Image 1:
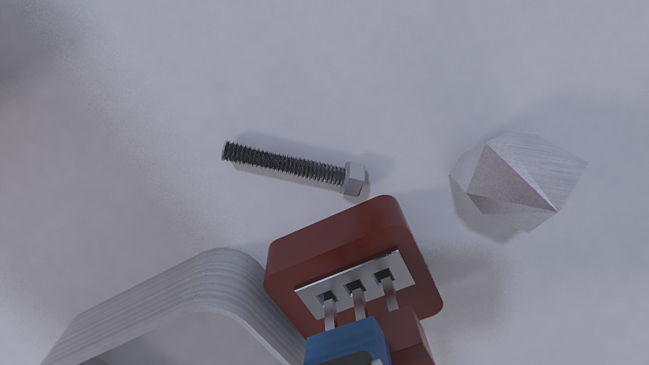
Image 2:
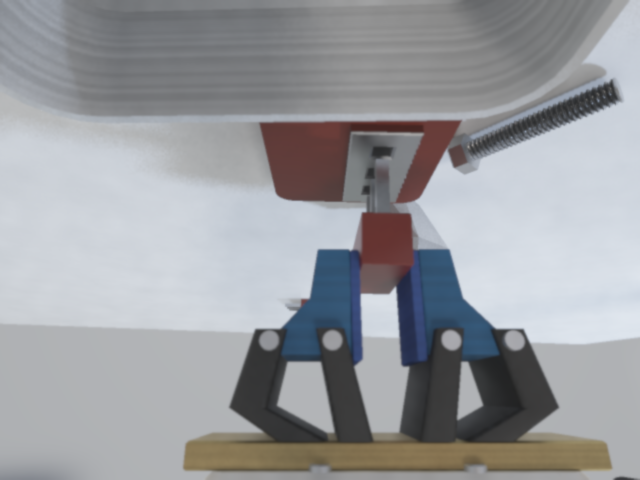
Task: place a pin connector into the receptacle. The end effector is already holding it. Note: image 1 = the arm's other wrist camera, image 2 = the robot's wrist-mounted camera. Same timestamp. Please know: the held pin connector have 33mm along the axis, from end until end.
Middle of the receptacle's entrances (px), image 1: (354, 287)
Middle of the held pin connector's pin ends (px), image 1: (357, 292)
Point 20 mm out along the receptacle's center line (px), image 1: (361, 332)
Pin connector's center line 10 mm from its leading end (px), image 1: (361, 313)
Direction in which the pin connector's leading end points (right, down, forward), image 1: [-0.05, -0.49, 0.87]
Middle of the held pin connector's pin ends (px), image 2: (376, 181)
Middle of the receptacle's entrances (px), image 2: (376, 173)
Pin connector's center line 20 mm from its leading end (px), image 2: (377, 240)
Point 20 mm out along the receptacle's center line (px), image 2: (378, 232)
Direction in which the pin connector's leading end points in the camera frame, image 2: [0.03, -0.94, 0.33]
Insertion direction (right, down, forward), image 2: [0.02, -0.94, 0.33]
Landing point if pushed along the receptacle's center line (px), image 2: (376, 174)
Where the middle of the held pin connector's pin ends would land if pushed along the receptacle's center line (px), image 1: (357, 287)
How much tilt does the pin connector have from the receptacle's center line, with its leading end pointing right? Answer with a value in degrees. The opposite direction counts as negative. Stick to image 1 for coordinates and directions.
0
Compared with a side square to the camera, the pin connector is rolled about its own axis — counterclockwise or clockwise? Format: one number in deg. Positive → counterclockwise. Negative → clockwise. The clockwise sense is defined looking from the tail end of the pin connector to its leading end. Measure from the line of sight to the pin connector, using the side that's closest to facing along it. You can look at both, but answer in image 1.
17
